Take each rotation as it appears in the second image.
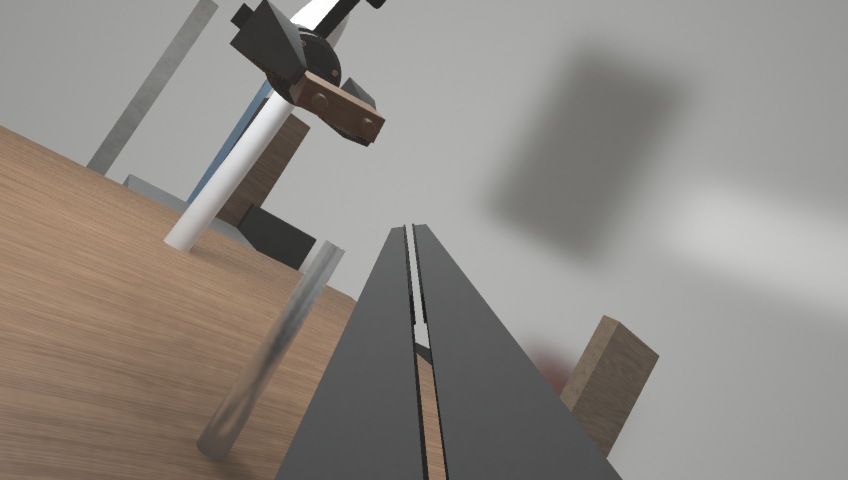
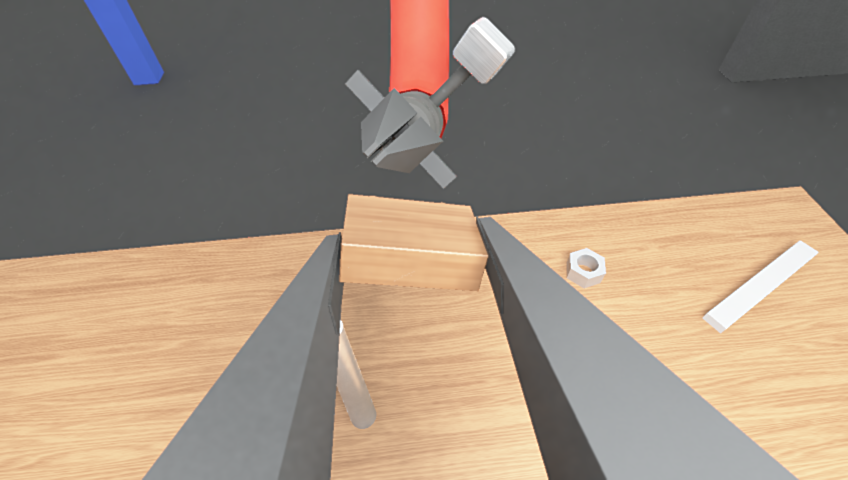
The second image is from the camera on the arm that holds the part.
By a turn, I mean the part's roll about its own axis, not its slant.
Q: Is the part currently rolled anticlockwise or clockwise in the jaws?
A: clockwise
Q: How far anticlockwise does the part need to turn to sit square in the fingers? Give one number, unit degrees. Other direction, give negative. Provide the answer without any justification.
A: 13.6
